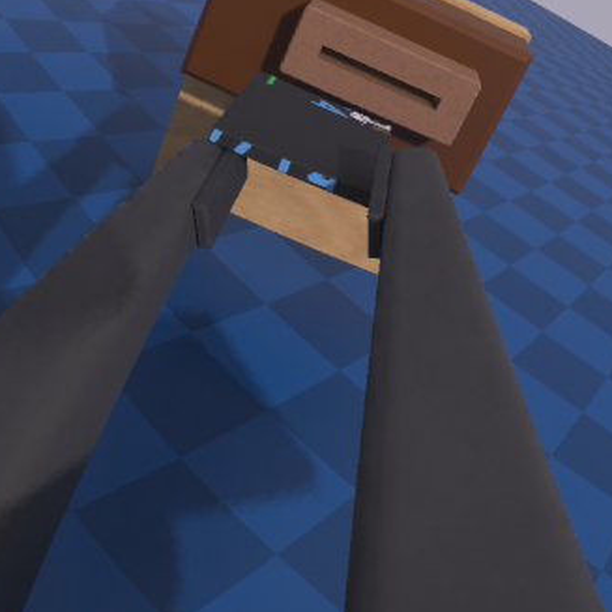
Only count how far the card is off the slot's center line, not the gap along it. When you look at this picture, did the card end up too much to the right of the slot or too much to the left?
left

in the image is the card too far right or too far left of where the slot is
too far left

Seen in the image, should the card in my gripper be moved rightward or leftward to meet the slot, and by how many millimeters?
Rightward, 8 mm

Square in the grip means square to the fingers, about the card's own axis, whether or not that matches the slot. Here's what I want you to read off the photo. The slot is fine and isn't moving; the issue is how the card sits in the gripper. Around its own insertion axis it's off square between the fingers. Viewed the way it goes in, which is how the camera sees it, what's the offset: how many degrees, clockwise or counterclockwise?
23 degrees clockwise

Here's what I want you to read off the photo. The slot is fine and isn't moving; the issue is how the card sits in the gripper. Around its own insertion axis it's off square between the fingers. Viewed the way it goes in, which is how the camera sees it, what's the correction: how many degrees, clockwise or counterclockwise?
23 degrees counterclockwise

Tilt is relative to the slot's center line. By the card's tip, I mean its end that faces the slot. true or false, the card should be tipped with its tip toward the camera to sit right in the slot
true

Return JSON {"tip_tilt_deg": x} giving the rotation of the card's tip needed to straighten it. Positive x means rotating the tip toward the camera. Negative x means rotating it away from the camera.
{"tip_tilt_deg": 4}
